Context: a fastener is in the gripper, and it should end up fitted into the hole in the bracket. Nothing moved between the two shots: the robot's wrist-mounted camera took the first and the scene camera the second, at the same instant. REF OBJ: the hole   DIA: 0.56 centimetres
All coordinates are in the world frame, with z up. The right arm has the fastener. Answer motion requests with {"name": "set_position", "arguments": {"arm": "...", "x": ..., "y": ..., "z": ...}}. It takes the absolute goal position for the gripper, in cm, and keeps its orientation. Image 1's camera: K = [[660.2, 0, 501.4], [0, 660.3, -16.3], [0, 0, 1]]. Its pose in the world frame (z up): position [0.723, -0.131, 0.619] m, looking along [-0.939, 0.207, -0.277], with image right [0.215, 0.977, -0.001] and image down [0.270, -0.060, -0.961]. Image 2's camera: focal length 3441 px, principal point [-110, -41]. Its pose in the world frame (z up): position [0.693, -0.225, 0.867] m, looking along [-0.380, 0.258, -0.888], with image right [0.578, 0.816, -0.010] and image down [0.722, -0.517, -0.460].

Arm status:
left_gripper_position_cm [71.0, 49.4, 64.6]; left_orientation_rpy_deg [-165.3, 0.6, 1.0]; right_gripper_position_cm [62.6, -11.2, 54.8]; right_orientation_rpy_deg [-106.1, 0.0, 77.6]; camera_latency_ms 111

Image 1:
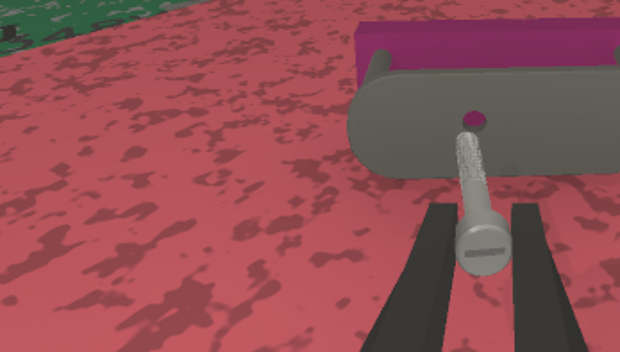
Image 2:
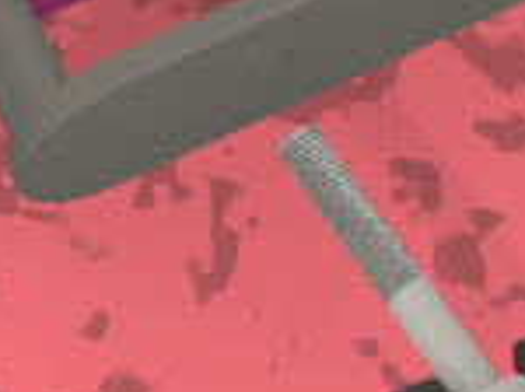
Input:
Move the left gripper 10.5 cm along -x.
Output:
{"name": "set_position", "arguments": {"arm": "left", "x": 60.5, "y": 49.4, "z": 64.6}}
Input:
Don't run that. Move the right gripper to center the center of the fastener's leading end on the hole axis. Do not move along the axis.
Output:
{"name": "set_position", "arguments": {"arm": "right", "x": 62.6, "y": -11.0, "z": 54.8}}
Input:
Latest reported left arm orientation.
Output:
[-165.3, 0.6, 1.0]
